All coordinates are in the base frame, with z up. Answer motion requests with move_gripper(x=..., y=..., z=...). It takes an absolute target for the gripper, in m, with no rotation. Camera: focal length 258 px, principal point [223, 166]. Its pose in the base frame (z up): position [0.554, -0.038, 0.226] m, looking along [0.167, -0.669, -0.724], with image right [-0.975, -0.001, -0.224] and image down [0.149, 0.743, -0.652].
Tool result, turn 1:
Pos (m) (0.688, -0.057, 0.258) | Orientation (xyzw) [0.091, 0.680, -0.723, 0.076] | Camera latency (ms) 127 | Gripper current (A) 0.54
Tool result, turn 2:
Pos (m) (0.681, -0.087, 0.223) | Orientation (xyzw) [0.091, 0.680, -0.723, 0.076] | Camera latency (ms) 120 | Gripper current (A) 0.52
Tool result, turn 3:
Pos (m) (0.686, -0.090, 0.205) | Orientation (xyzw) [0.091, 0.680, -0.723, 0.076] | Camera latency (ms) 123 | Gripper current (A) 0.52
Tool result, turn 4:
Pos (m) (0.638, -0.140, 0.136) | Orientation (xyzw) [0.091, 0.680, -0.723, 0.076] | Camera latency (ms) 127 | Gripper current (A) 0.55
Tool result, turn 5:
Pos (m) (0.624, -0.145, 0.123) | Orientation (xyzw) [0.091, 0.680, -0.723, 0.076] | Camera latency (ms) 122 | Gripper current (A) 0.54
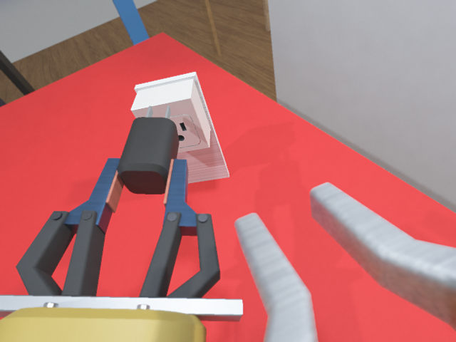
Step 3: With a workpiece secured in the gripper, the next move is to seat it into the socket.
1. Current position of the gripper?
(0.624, -0.145, 0.123)
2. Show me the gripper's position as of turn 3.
(0.686, -0.090, 0.205)
